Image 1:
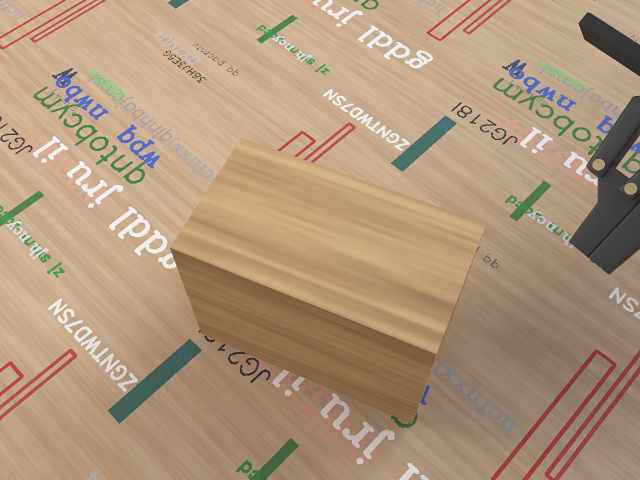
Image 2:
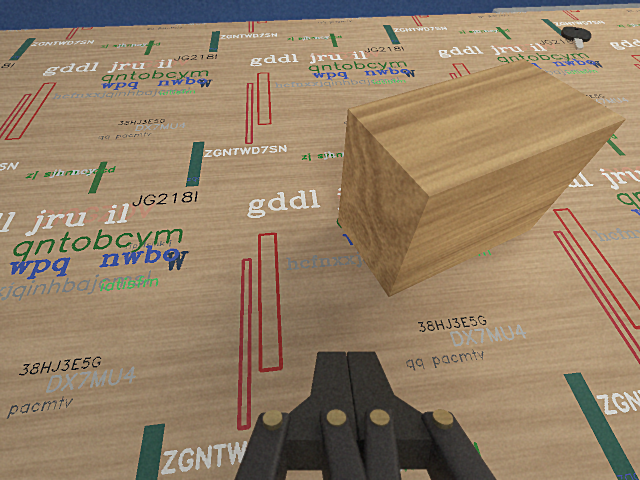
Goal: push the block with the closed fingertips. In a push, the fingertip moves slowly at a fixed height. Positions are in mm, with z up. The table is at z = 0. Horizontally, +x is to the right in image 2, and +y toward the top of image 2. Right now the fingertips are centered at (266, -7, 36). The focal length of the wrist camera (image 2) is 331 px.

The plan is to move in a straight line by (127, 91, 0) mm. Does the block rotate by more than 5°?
No.
